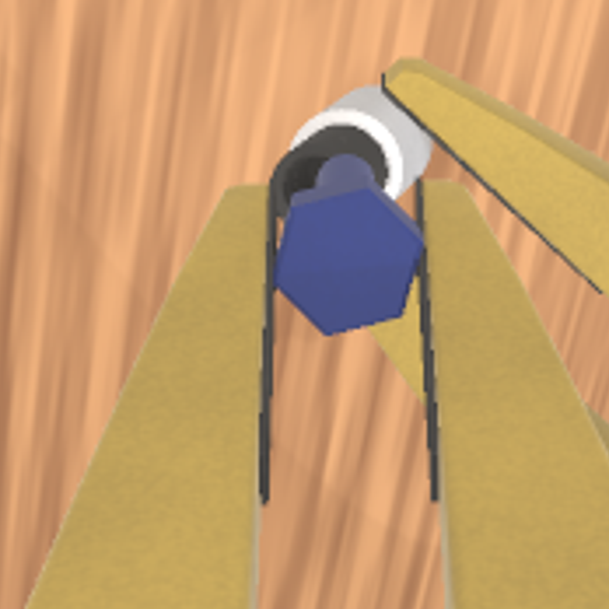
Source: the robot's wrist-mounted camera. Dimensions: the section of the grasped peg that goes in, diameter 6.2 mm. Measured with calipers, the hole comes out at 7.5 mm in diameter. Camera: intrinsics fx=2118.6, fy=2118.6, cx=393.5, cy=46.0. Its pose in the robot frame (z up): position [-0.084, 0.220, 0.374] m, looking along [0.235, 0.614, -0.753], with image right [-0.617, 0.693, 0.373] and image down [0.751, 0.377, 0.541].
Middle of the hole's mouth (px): [316, 191]
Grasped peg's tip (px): [345, 182]
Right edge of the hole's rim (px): [350, 193]
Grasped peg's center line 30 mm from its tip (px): [346, 245]
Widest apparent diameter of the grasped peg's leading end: 58 px
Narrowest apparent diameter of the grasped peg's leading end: 57 px
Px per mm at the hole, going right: 9.0
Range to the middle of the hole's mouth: 23.1 cm
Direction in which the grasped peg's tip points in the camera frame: [-0.03, -0.13, 0.99]
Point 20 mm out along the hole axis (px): [268, 232]
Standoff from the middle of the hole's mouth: 2.4 mm
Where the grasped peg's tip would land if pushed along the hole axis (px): [350, 178]
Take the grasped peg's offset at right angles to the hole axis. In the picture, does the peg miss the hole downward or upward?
It misses upward in the picture.
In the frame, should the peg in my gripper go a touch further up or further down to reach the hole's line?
down
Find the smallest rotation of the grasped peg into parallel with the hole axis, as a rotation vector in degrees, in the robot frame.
[10, 6, 6]
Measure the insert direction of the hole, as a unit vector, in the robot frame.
[0.00, 0.69, -0.73]
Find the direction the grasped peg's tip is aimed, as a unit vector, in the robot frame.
[0.15, 0.54, -0.83]
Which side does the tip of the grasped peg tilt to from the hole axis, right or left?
Left
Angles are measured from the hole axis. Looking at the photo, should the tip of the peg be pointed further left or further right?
It should be pointed further right.
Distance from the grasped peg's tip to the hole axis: 4.2 mm
